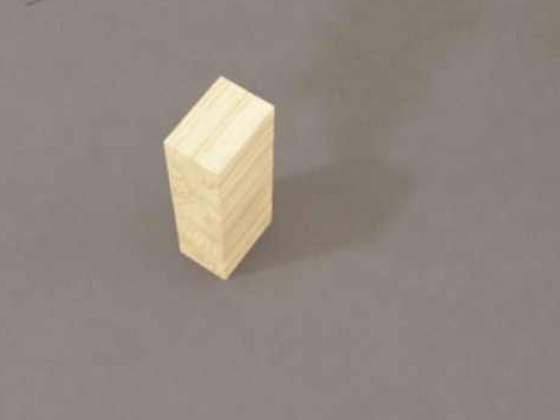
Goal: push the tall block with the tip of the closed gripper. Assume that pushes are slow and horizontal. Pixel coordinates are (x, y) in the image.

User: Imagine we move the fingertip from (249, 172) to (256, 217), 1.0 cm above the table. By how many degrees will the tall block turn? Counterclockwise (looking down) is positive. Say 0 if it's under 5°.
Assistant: -22
